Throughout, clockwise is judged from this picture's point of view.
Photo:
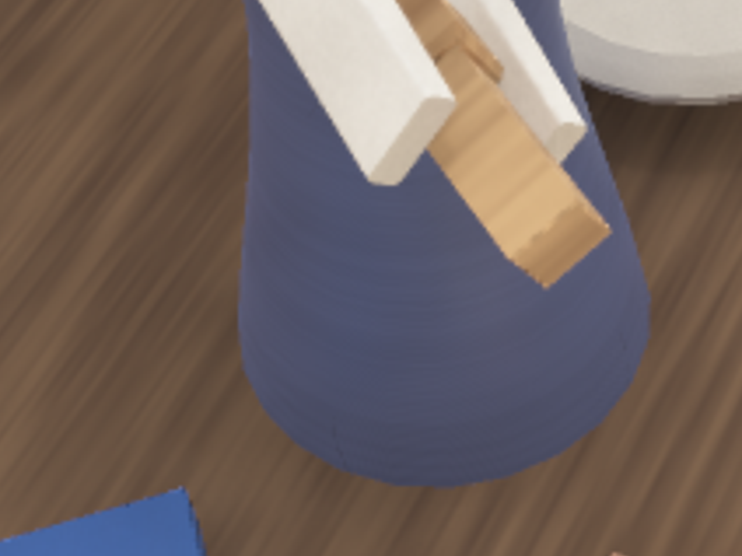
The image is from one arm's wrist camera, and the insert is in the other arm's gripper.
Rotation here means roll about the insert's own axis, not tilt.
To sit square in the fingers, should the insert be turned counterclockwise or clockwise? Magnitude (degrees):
Counterclockwise, 23 degrees
